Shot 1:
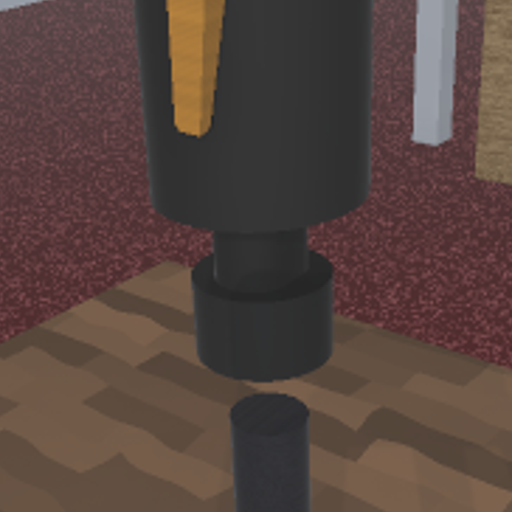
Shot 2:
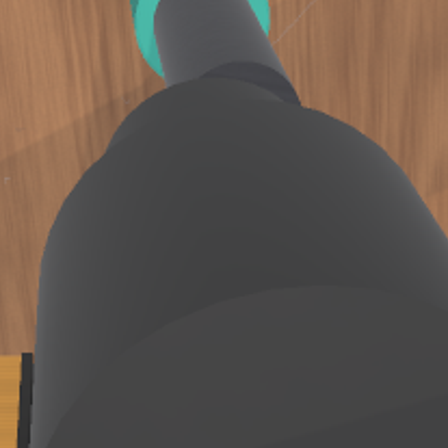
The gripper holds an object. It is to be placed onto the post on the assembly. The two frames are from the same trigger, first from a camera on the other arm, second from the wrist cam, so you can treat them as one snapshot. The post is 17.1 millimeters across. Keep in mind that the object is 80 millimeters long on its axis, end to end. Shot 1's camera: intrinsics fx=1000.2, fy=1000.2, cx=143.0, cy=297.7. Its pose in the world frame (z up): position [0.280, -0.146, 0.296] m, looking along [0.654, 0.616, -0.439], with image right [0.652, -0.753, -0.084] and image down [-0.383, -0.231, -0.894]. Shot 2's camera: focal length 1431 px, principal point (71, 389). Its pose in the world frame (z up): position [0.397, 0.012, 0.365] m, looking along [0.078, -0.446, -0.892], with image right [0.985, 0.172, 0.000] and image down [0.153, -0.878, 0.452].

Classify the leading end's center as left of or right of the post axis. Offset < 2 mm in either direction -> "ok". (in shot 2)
Left
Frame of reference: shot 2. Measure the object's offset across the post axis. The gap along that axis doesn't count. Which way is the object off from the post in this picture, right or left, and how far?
Left, 6.0 mm
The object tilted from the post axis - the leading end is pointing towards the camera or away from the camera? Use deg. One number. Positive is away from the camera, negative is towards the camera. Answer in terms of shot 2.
0.0
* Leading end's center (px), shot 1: (264, 347)
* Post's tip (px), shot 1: (269, 413)
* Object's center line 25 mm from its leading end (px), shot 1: (260, 233)
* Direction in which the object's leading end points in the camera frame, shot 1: [0.08, 0.89, 0.44]
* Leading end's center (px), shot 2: (209, 187)
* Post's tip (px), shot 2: (239, 124)
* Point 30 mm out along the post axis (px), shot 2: (266, 198)
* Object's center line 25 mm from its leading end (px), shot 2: (229, 263)
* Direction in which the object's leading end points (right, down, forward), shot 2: [0.00, -0.45, 0.89]
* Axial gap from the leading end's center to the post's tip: 19.8 mm
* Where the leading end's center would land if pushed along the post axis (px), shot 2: (197, 139)
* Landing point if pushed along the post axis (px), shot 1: (267, 429)
